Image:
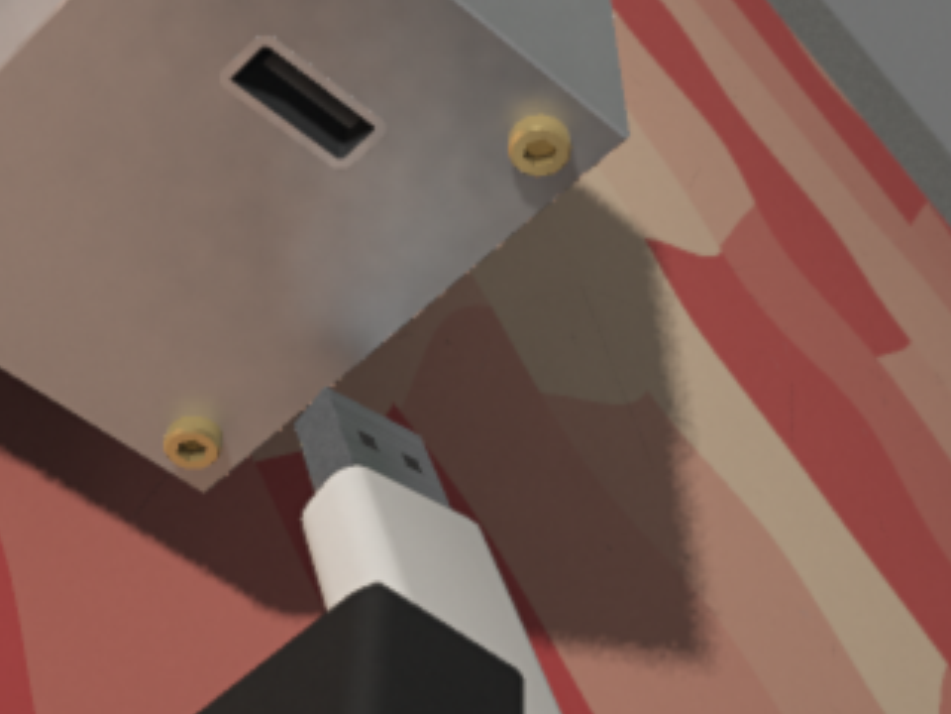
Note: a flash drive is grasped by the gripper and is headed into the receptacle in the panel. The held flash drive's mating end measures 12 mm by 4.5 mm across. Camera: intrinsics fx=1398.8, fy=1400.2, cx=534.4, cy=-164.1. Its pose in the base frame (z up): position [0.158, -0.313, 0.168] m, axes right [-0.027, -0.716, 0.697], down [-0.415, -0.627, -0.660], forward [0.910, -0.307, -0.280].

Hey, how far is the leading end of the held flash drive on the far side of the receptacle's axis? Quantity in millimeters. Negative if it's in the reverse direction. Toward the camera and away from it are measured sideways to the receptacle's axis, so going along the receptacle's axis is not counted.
32

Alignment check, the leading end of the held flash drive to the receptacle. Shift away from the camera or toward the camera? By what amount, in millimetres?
toward, 32 mm

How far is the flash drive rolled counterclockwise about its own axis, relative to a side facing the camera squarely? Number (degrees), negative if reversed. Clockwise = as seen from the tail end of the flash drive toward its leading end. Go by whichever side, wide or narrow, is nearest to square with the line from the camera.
33

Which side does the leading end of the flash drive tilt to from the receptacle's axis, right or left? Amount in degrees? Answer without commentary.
left, 18°

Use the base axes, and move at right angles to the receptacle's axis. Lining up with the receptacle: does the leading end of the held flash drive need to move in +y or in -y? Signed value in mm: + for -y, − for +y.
-25

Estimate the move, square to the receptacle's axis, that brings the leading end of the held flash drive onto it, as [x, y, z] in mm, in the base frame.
[0.1, 25.4, 21.5]

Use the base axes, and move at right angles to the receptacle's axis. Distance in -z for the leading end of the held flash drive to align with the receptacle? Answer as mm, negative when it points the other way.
-22

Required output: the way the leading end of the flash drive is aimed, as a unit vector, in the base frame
[0.94, 0.15, -0.31]

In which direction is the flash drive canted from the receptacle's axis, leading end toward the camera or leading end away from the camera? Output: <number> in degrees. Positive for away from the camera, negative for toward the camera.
11

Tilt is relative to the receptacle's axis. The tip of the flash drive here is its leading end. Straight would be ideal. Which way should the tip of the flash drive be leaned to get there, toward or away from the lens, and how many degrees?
Toward the lens, 11°

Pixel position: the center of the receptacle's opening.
(303, 103)

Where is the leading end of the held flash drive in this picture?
(358, 429)

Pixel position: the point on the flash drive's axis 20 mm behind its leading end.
(419, 596)

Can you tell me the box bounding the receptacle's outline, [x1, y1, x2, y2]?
[228, 43, 377, 161]

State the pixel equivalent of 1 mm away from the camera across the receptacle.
9.9

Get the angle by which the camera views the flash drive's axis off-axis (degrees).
41°

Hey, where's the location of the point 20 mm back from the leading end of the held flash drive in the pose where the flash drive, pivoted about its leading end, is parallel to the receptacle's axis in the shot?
(335, 634)

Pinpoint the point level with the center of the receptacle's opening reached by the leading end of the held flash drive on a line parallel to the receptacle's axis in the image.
(361, 397)
